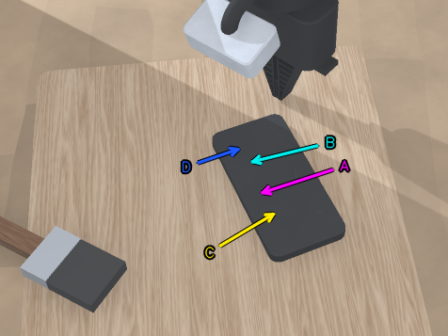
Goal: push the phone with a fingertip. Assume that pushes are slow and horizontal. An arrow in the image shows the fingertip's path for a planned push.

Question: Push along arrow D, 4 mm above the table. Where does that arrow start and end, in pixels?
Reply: From (198, 162) to (238, 149)

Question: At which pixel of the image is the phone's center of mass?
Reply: (276, 184)

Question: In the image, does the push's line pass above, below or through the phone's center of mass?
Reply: Above it

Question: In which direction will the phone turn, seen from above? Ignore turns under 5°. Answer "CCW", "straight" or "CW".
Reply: CW
